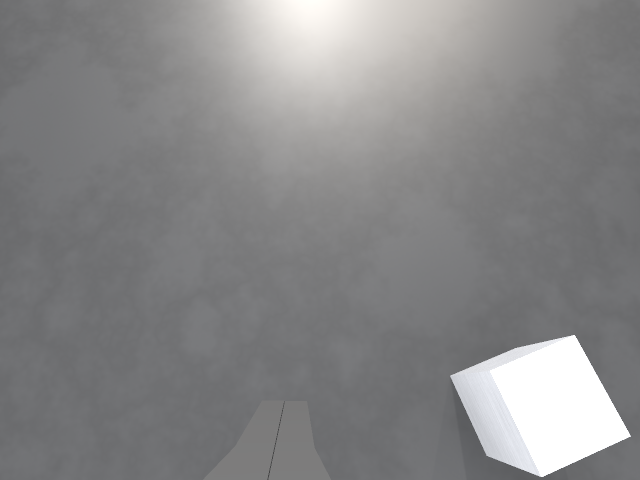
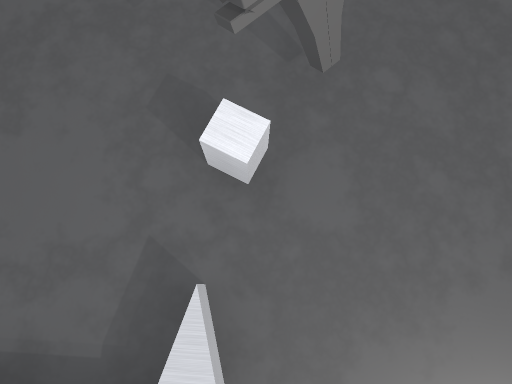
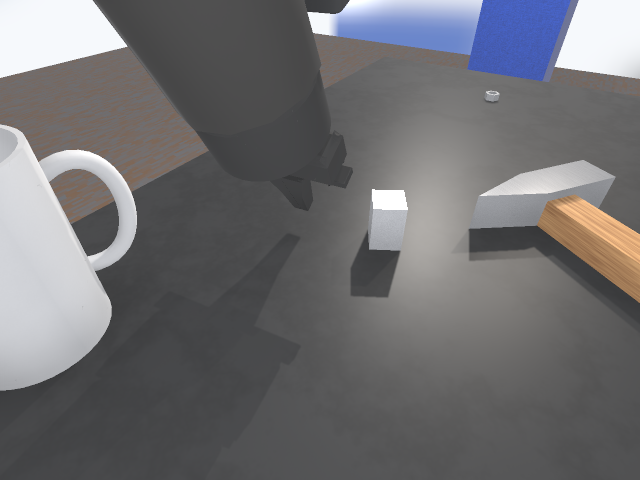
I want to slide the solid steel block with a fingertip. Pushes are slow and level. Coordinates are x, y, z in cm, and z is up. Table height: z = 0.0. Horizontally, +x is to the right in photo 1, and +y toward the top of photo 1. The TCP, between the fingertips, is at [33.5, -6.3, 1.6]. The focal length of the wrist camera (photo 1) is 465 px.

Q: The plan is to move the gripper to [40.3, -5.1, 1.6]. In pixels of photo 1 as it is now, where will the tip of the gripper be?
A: [527, 370]

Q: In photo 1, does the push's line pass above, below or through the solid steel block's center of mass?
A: Above it

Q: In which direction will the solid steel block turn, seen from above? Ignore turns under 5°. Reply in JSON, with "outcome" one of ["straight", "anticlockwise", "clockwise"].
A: {"outcome": "clockwise"}

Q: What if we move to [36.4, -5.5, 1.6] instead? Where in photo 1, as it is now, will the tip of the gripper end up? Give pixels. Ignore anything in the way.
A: [387, 386]
